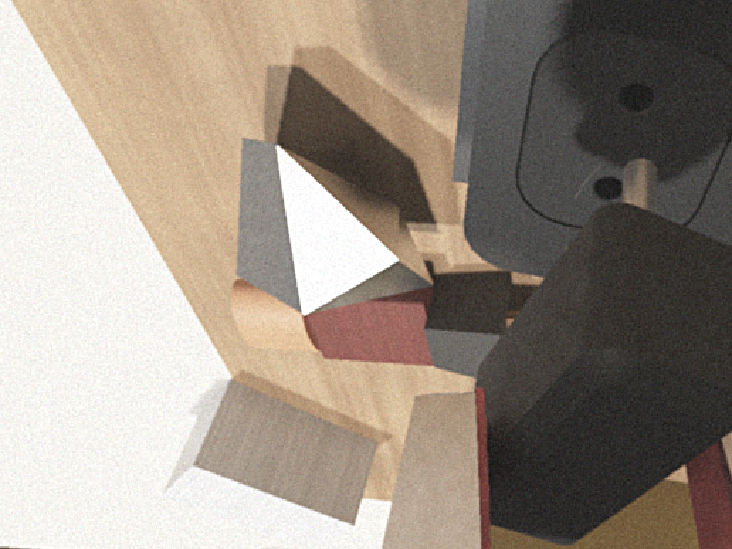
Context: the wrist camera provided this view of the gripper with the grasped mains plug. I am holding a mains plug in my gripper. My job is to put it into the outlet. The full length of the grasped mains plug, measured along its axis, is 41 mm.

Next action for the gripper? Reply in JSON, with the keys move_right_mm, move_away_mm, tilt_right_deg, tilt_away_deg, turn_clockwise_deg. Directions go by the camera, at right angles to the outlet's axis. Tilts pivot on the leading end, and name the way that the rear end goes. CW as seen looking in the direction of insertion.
{"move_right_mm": 1.5, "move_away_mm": 3.8, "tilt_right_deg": 0, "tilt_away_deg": 0, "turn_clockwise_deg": -16}
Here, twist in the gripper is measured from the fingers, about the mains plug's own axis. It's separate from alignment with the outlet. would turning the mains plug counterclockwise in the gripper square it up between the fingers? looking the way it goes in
yes
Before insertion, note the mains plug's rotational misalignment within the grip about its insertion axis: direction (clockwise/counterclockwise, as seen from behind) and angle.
Clockwise, 21°
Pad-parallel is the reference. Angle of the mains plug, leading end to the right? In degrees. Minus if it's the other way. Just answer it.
11
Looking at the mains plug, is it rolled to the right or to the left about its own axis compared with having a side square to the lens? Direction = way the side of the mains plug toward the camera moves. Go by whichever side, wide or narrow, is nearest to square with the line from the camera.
Right
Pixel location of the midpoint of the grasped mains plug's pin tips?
[606, 213]
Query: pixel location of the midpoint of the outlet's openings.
[622, 147]
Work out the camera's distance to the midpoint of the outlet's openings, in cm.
12.9 cm
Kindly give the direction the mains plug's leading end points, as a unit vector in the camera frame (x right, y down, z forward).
[0.10, -0.77, 0.63]
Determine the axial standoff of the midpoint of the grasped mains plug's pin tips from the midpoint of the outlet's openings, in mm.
19.3 mm
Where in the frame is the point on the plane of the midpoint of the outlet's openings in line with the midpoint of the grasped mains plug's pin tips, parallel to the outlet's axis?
[614, 127]
